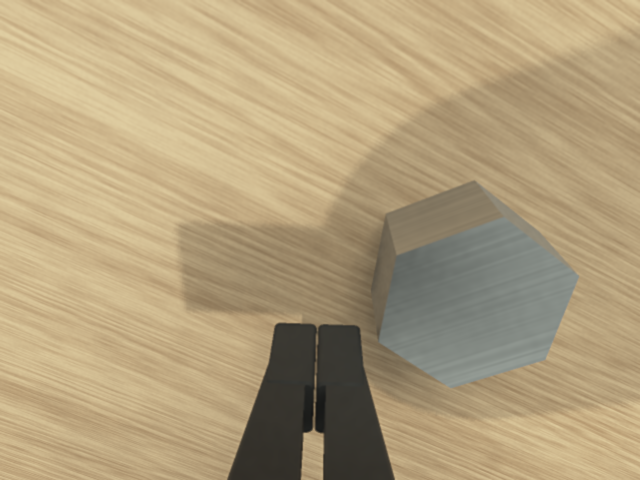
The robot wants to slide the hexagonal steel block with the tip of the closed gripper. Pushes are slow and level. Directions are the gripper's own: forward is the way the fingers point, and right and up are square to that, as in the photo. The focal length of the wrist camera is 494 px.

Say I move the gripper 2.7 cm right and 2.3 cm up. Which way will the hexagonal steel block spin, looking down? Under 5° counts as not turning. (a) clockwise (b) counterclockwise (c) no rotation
a
